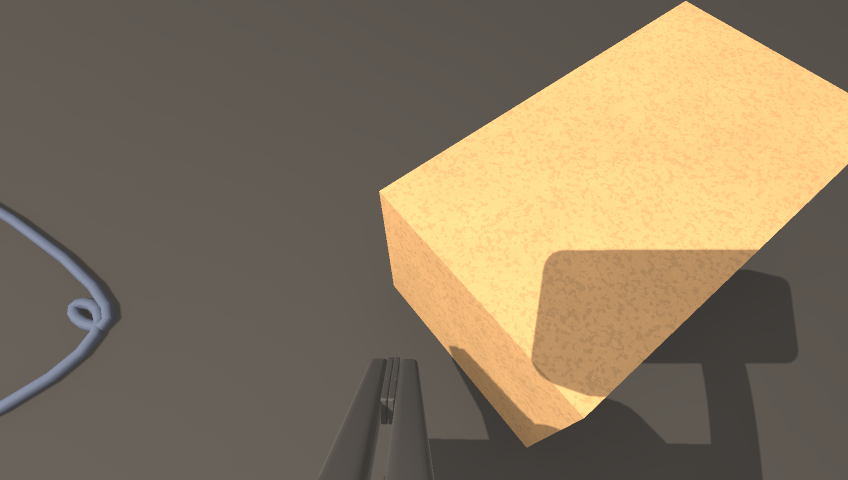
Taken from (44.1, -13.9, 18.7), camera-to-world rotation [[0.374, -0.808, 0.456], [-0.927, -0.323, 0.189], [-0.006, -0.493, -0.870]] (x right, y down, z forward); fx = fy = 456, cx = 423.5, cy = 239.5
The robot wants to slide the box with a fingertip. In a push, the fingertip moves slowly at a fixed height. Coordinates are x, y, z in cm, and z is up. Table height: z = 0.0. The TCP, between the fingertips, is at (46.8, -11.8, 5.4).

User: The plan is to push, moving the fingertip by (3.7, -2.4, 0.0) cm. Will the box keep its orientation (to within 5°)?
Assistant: Yes
